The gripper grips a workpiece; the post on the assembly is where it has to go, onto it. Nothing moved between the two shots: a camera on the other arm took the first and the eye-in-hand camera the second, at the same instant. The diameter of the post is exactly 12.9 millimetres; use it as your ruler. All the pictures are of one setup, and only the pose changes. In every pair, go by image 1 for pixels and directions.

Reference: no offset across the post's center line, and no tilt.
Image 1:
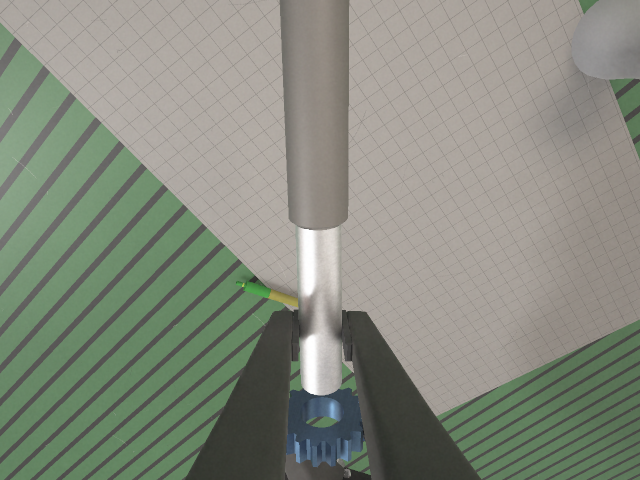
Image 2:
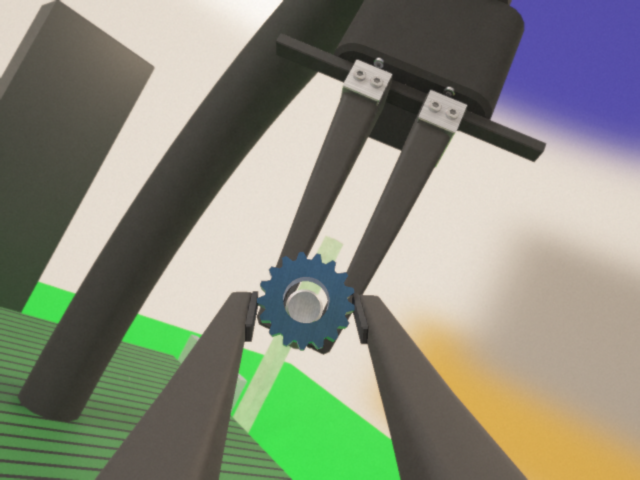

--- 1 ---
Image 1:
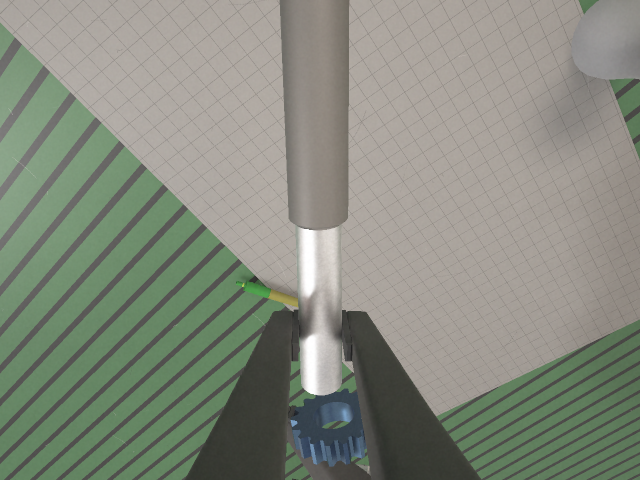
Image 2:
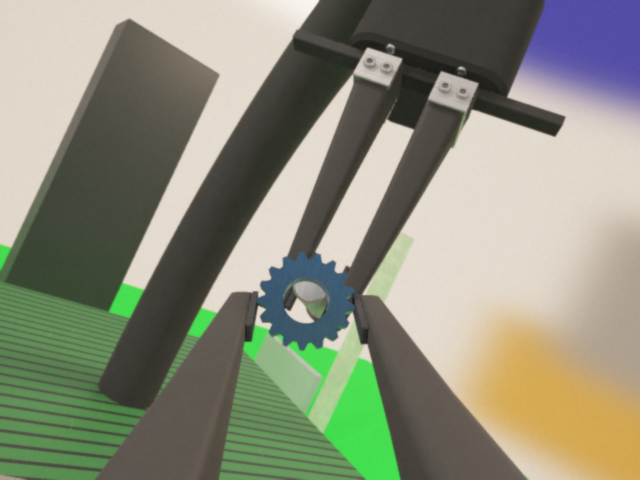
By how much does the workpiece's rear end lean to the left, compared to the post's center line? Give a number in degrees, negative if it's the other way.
-8

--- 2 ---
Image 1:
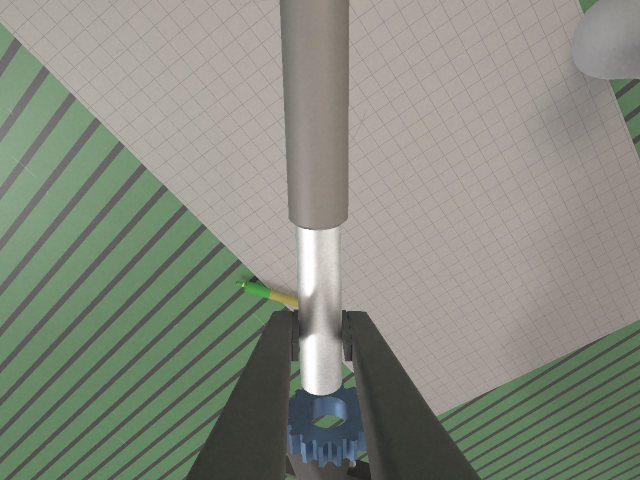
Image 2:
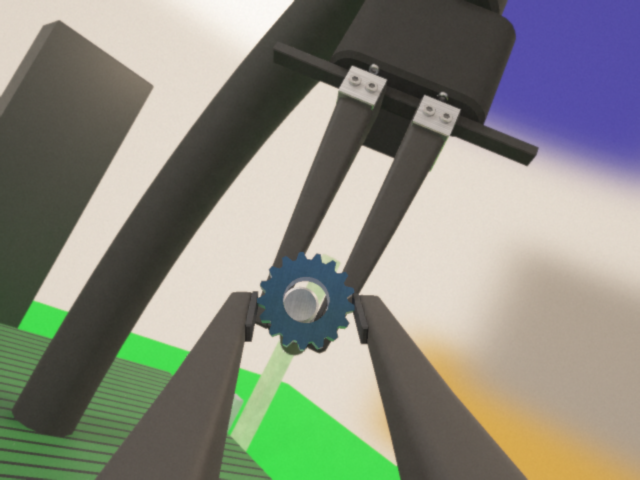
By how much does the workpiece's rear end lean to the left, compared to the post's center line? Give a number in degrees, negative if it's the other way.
-1

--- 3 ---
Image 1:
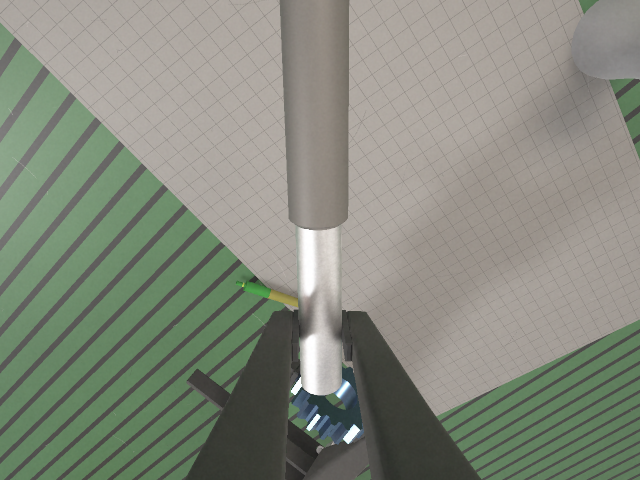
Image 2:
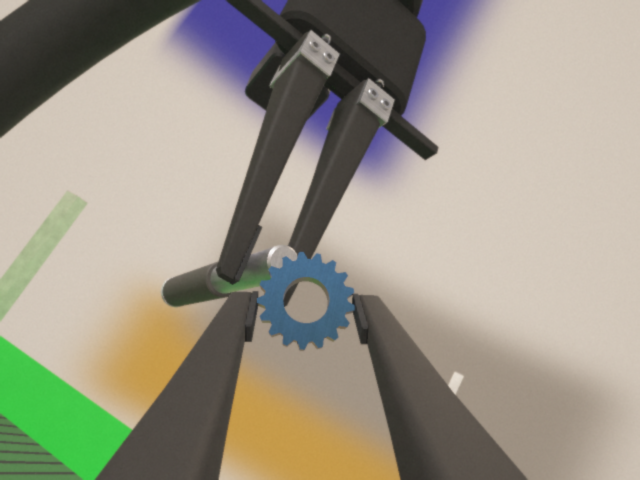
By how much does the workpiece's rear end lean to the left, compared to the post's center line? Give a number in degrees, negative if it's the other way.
28

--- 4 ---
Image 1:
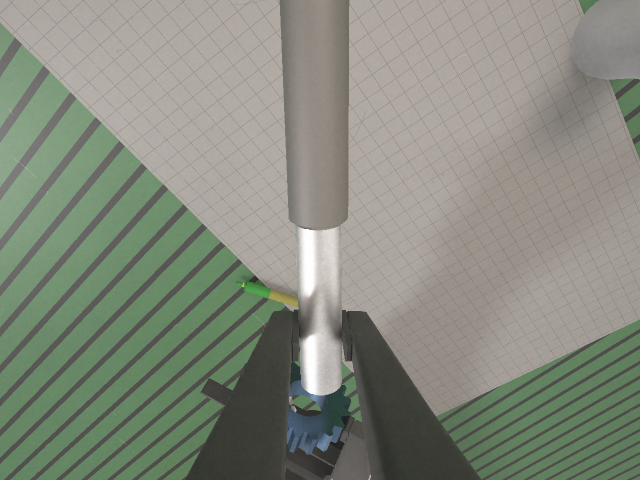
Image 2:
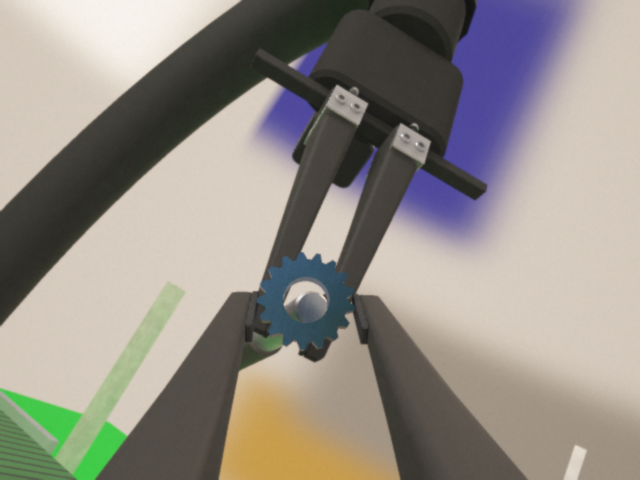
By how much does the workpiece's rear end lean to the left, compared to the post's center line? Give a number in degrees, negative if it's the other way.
14
